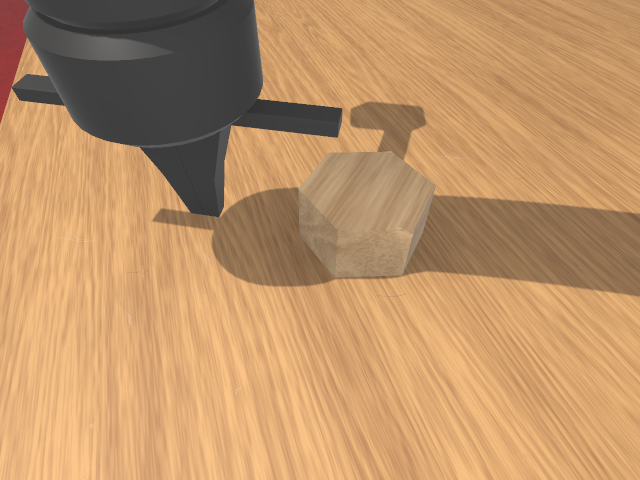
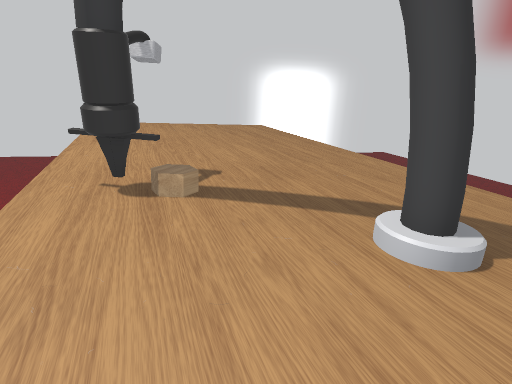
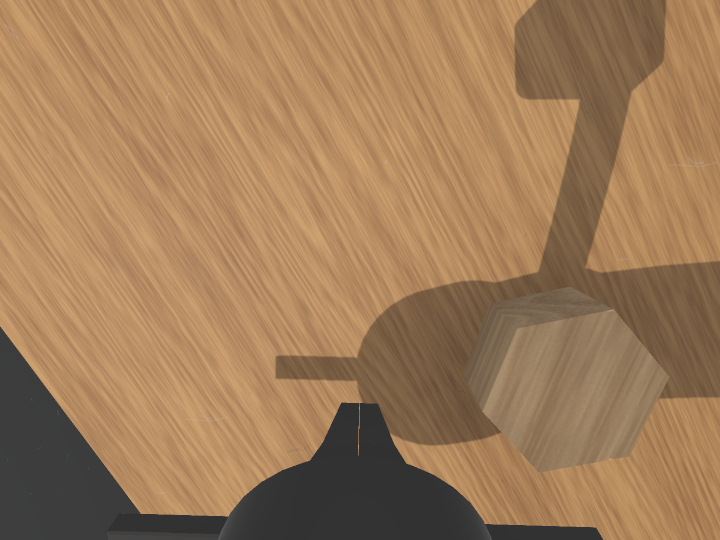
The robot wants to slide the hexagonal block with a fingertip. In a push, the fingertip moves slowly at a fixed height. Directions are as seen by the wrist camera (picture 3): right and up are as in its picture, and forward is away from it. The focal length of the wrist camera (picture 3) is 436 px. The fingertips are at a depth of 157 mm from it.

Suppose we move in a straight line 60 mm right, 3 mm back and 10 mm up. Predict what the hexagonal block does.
It slides along with almost no turn.
